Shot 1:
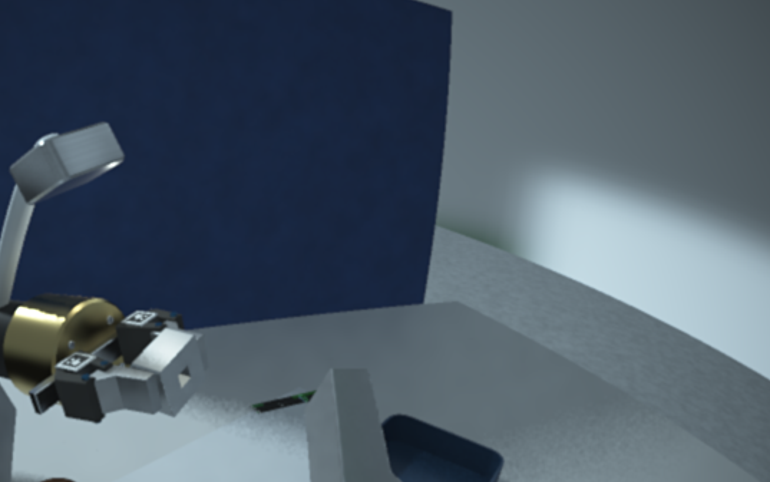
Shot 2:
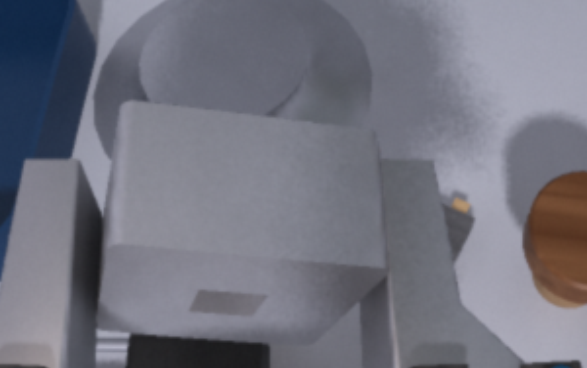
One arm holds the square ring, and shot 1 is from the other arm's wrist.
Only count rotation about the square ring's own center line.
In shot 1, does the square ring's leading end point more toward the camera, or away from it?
toward
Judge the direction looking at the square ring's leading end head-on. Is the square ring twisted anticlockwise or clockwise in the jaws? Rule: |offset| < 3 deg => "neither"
anticlockwise
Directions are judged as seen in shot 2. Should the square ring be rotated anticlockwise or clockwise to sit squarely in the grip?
anticlockwise
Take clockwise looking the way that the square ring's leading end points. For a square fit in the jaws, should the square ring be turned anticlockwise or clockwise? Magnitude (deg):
11.7 deg anticlockwise
